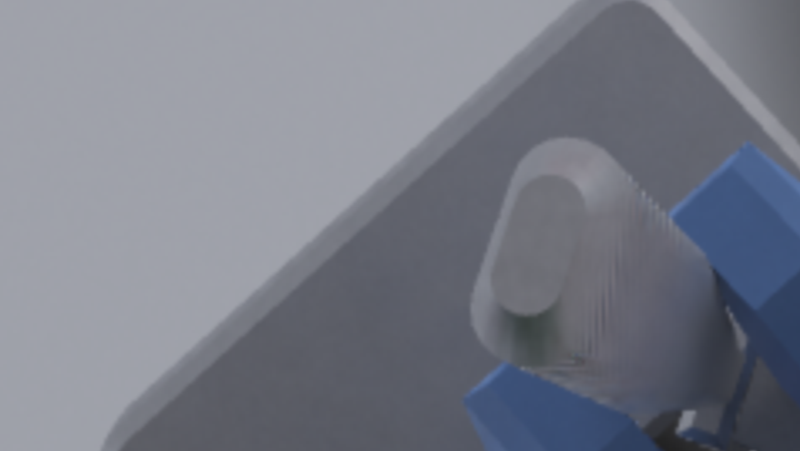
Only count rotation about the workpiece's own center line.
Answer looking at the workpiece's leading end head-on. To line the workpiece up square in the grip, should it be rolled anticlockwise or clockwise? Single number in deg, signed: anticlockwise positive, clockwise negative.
-29
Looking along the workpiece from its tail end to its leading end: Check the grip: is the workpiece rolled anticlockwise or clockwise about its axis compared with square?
Clockwise
